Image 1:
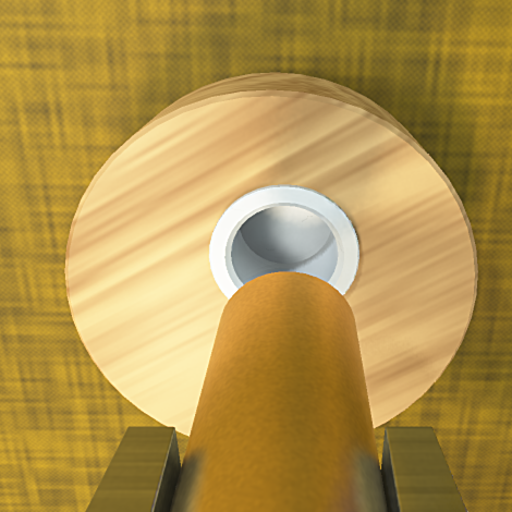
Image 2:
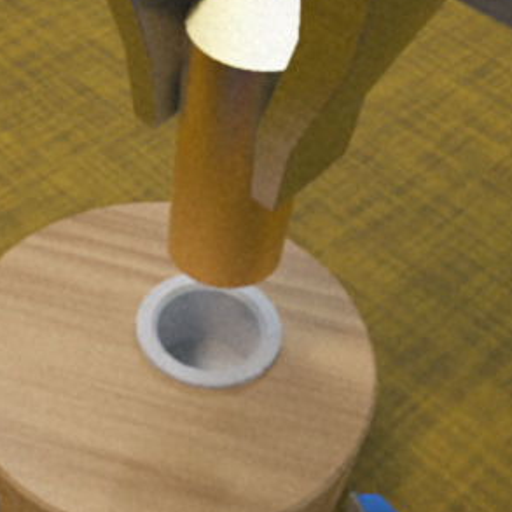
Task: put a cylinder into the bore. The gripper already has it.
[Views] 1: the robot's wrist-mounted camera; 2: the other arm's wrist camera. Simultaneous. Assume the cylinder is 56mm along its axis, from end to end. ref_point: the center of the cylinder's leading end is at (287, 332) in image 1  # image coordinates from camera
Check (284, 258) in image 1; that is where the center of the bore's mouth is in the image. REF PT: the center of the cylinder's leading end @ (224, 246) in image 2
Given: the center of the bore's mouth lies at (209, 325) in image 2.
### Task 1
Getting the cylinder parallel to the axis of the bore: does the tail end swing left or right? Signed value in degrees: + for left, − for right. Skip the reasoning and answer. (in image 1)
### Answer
-1

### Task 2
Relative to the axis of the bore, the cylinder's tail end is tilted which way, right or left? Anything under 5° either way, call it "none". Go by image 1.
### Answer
none

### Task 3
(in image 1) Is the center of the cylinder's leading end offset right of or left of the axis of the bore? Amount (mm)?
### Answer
Right, 1.0 mm

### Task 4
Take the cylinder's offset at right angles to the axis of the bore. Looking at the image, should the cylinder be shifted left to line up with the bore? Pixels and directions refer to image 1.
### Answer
Yes
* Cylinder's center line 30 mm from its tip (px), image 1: (282, 463)
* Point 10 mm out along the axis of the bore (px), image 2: (213, 299)
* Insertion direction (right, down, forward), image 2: [-0.04, 0.57, 0.82]
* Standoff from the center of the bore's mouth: 29.6 mm
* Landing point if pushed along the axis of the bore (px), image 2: (211, 328)
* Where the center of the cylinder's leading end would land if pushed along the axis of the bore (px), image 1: (288, 259)

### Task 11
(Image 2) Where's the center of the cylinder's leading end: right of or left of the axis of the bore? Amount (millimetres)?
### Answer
Right, 0.6 mm
